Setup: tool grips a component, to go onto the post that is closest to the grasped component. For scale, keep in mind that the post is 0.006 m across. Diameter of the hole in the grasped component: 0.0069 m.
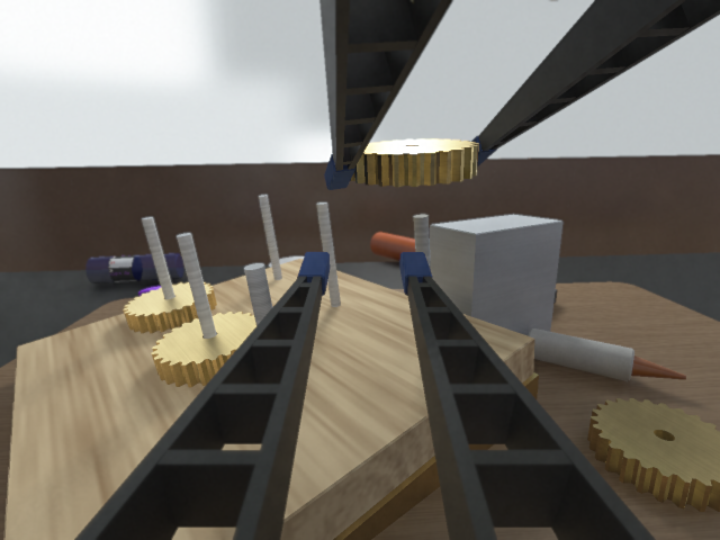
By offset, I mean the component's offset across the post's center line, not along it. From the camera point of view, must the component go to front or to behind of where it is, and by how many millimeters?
To front, 5 mm
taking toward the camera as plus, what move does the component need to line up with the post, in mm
+5 mm
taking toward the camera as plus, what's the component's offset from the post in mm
-5 mm
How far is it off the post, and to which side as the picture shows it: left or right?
3 mm to the left
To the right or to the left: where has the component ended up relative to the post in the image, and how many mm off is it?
To the left, 3 mm
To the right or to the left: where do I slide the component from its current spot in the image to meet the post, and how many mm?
To the right, 3 mm
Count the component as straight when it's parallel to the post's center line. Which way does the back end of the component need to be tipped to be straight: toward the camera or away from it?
The back end needs to be tipped away from the camera.
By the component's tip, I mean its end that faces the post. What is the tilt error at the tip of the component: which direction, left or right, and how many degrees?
Left, 3°
